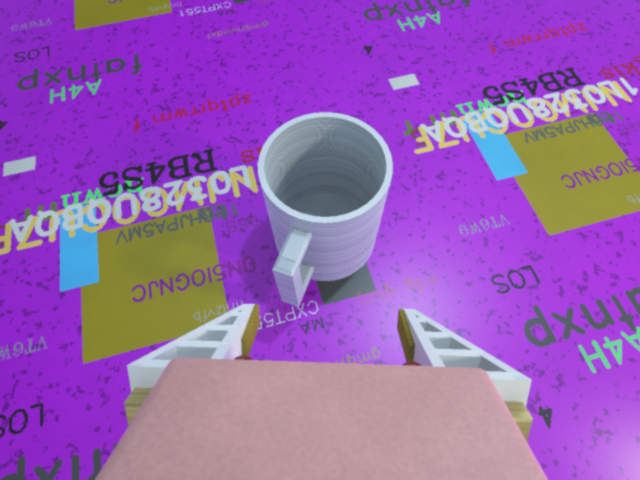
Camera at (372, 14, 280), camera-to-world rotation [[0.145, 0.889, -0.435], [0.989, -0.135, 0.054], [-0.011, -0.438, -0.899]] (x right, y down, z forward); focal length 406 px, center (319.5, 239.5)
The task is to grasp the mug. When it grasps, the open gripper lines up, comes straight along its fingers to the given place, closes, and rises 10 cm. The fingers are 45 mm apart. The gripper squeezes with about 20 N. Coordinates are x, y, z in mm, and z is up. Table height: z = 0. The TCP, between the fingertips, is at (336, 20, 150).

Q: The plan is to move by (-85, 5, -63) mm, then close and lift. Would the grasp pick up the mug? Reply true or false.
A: false

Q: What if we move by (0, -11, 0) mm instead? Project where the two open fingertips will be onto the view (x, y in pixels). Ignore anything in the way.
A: (226, 318) and (364, 323)

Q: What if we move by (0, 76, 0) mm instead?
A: (484, 281) and (619, 285)

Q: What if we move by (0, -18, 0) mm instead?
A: (205, 321) and (343, 326)

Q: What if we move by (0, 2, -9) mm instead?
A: (269, 320) and (399, 324)
